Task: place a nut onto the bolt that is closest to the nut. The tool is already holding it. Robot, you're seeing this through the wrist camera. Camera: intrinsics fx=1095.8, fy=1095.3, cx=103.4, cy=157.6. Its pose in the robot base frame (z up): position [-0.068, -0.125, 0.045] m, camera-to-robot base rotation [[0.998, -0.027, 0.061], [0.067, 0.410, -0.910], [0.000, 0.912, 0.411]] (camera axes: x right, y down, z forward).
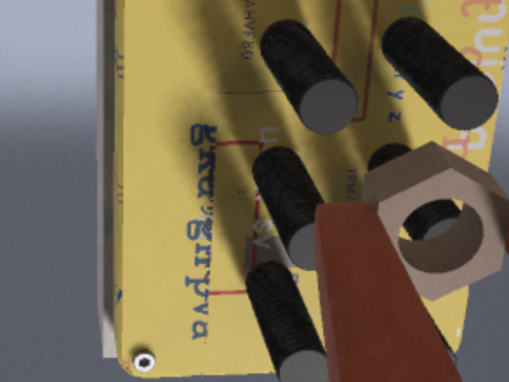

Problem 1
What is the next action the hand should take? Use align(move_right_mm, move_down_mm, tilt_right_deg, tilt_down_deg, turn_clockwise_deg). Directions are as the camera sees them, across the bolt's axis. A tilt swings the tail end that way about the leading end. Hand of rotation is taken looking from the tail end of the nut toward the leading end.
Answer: align(-3.4, 0.0, 4, 0, 0)

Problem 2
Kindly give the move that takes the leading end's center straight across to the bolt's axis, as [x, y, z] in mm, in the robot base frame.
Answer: [-3.4, 0.0, 0.0]

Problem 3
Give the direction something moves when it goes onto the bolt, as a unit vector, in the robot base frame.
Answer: [0.00, -1.00, 0.00]

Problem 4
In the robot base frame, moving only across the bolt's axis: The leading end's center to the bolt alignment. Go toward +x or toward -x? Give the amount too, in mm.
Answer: 3.4 mm -x

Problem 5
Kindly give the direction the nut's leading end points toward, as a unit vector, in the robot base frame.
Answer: [0.07, -1.00, 0.00]
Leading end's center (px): (422, 205)
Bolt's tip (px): (328, 107)
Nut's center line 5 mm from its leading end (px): (433, 223)
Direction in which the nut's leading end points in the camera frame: [0.00, -0.41, 0.91]
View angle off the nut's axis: 31°
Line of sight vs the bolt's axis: 26°
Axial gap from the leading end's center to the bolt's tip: 34.7 mm
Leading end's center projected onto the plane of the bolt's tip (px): (349, 106)
